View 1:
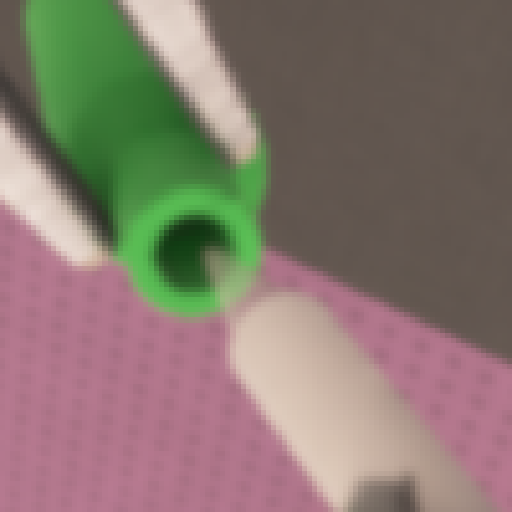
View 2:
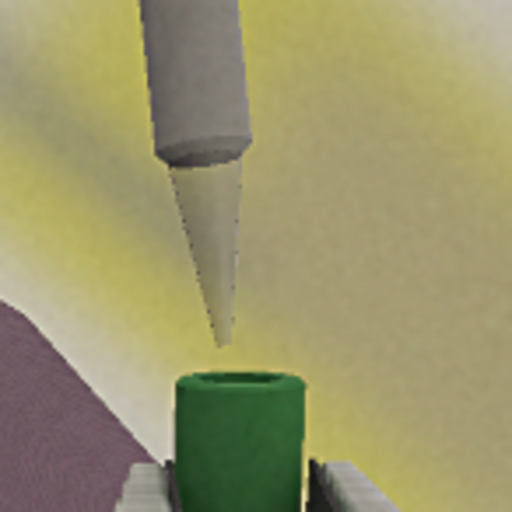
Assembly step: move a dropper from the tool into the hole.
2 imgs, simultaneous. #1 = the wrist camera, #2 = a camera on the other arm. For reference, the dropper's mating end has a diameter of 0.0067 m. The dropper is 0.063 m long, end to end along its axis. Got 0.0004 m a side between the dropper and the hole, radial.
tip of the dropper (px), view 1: (213, 254)
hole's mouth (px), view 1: (194, 254)
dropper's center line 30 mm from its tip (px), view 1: (339, 415)
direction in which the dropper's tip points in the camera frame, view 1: [-0.33, -0.52, 0.79]
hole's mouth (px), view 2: (240, 378)
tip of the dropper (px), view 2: (223, 345)
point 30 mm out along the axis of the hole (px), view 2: (247, 29)
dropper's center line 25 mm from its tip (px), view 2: (195, 65)
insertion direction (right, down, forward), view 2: [0.01, 0.97, 0.26]
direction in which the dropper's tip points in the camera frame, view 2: [0.11, 0.99, 0.08]
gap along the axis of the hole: 3.0 mm
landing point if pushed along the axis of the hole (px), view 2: (223, 378)
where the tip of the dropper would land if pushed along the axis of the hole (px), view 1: (208, 243)

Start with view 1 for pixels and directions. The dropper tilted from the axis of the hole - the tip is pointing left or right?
left

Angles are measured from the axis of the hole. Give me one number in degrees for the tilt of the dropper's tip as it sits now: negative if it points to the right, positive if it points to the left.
+8°

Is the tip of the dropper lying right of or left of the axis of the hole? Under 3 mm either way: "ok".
ok

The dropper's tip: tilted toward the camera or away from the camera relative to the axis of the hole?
toward

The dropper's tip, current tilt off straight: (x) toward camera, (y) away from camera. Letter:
x

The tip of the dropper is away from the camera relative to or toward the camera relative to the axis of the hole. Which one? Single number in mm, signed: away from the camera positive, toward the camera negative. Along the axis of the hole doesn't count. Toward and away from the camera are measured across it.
-0.5
